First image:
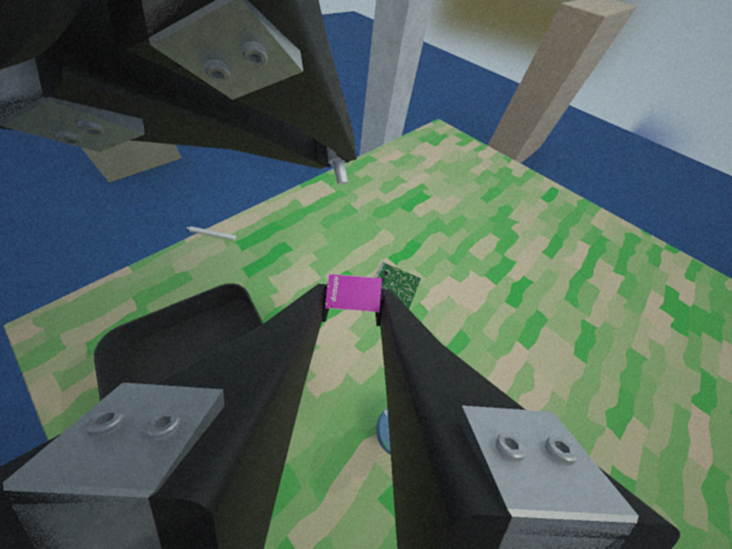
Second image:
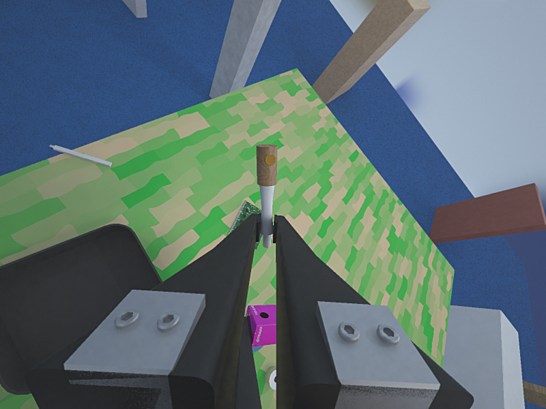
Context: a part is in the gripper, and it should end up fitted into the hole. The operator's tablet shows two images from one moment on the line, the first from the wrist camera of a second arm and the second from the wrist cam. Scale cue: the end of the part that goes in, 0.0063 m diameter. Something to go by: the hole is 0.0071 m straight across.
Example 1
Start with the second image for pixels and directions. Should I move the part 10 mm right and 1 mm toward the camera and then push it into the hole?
No. Tilt the part's back end 10° right and 21° away from the camera, pivoting on its tip. Then make that move, and slide it straight in.
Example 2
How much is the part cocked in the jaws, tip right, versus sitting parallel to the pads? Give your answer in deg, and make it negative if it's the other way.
4
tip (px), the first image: (342, 183)
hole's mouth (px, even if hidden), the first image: (349, 277)
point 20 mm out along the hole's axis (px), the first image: (352, 239)
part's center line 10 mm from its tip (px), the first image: (338, 164)
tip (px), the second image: (266, 245)
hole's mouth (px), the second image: (264, 315)
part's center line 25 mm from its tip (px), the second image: (266, 216)
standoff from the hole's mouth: 53 mm
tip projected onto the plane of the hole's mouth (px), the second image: (251, 311)
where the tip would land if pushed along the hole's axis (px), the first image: (333, 277)
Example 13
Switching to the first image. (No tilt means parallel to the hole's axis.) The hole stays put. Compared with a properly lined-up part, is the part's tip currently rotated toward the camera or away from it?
The tip is rotated 14° away from the camera.
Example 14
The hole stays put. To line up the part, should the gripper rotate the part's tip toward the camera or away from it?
Rotate the tip 14° toward the camera.
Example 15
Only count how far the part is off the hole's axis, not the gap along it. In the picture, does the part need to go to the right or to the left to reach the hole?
It needs to go to the right.
